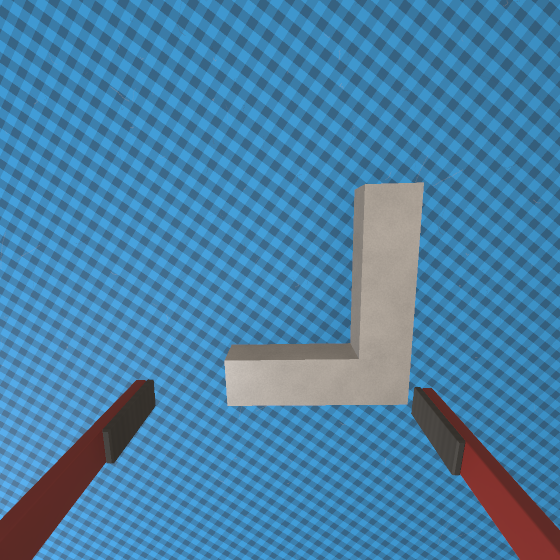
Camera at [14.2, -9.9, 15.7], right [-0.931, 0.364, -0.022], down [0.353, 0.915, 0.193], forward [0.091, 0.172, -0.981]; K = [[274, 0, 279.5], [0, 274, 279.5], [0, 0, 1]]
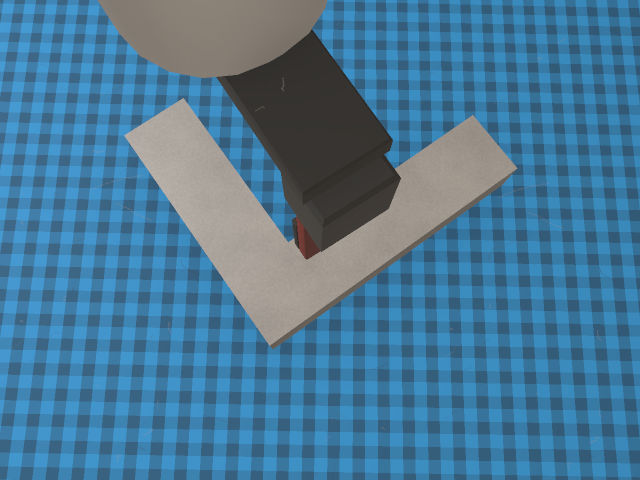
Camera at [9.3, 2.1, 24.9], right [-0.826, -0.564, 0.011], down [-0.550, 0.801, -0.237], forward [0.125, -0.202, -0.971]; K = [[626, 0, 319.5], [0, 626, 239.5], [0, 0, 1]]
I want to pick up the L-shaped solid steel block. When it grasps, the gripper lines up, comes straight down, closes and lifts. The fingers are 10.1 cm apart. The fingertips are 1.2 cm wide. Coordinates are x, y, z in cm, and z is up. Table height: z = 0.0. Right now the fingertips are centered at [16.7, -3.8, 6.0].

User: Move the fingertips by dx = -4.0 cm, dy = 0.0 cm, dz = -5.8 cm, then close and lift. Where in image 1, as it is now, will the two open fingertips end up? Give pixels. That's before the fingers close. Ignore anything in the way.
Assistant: [261, 312] and [434, 316]

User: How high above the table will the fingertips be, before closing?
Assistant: 0.2 cm

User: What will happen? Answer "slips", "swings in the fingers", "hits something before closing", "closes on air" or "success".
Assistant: success
